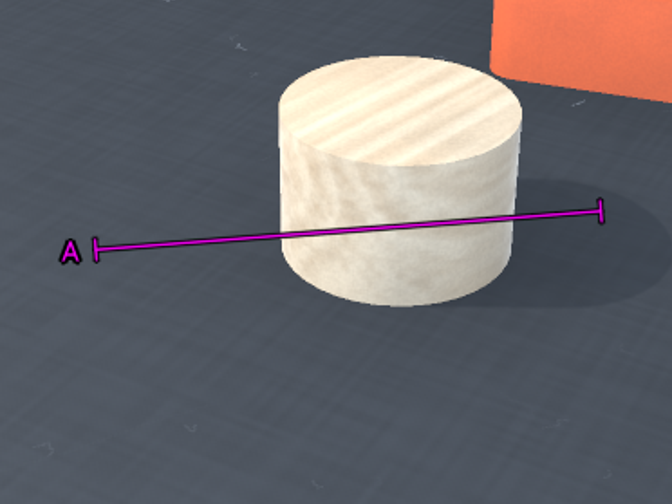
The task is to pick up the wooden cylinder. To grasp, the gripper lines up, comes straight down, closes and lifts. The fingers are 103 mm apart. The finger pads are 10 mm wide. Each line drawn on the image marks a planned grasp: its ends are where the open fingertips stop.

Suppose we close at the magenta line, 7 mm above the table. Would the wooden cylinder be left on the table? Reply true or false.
false
